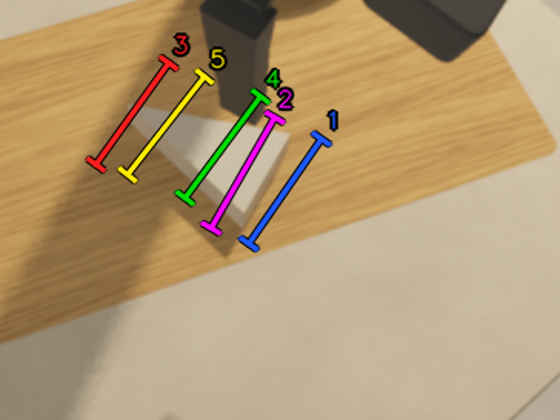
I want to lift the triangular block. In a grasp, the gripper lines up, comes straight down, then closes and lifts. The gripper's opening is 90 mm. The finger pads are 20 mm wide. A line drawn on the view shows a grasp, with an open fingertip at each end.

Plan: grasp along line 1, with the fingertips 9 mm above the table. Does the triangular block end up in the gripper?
No.
